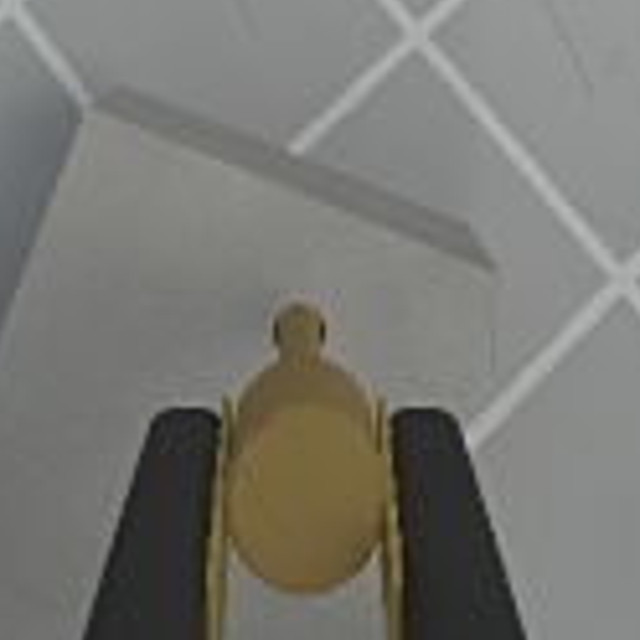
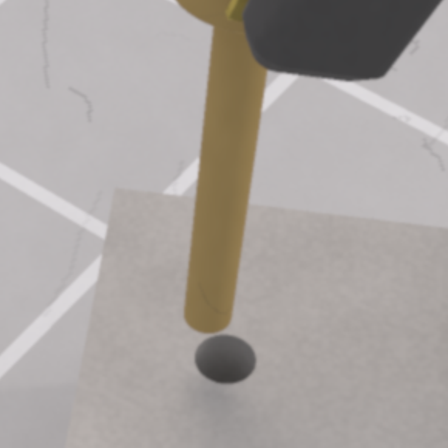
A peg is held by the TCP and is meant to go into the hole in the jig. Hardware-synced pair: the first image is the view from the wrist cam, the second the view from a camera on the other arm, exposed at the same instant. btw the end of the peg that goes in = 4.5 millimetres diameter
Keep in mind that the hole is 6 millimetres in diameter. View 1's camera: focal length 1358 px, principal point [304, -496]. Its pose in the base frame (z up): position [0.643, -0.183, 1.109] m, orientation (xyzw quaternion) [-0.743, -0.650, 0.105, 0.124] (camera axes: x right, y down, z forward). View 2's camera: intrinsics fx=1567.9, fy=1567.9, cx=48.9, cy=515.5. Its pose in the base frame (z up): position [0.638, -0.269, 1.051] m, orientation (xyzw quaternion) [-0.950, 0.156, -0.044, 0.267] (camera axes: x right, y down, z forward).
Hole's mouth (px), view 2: [225, 359]
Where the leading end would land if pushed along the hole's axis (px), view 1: [299, 309]

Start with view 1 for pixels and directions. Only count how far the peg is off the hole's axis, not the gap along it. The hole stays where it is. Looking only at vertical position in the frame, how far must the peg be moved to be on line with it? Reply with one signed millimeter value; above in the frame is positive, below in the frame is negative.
-2.4 mm

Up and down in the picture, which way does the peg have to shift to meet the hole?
Down
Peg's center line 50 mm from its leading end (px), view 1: [305, 487]
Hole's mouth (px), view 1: [299, 333]
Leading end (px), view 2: [207, 316]
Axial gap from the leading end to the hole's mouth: 7.1 mm
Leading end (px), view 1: [299, 325]
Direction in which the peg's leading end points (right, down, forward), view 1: [-0.01, 0.33, 0.95]
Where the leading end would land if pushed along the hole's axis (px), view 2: [201, 362]
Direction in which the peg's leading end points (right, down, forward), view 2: [0.01, 0.53, 0.85]
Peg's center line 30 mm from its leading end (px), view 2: [238, 66]
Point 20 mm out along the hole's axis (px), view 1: [299, 384]
